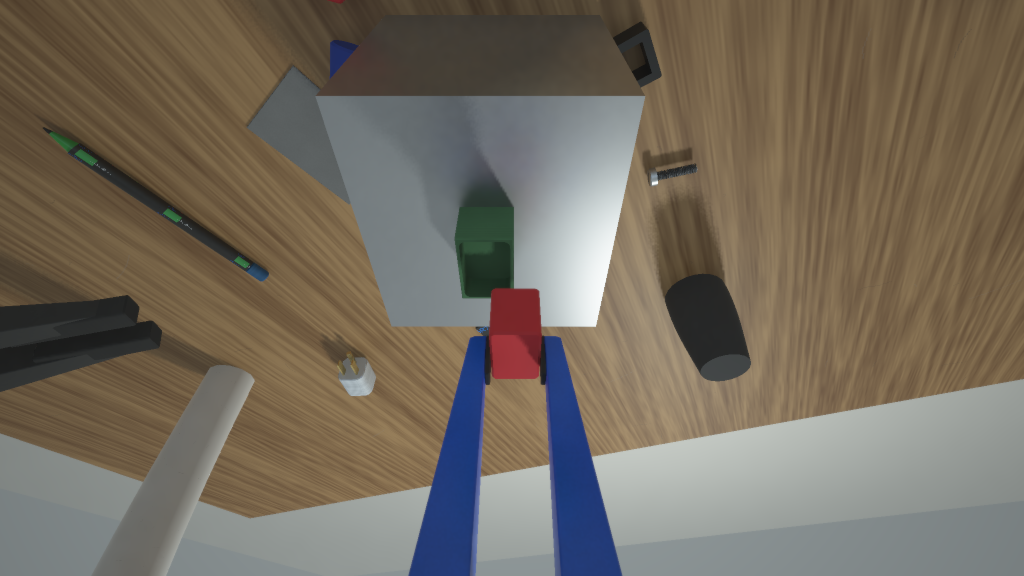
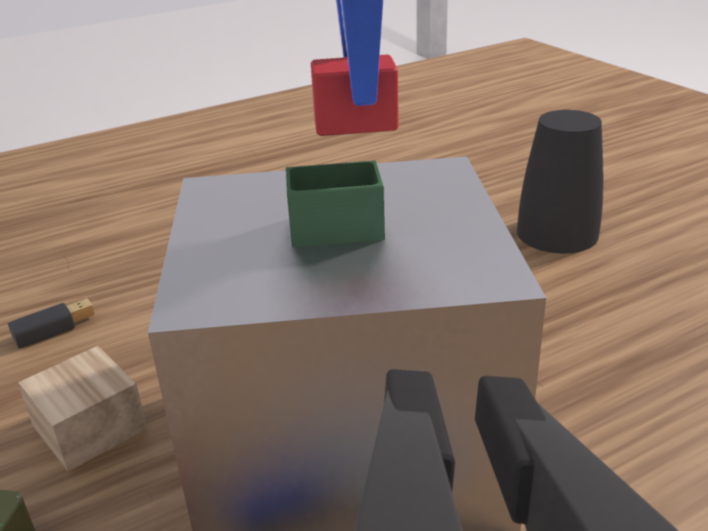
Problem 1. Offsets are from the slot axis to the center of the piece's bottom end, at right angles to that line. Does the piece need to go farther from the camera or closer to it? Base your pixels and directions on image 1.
Closer to the camera, by 9 mm.
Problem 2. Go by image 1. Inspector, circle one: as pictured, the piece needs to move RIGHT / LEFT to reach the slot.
Left
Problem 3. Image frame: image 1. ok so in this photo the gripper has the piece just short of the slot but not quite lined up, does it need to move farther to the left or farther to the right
farther to the left
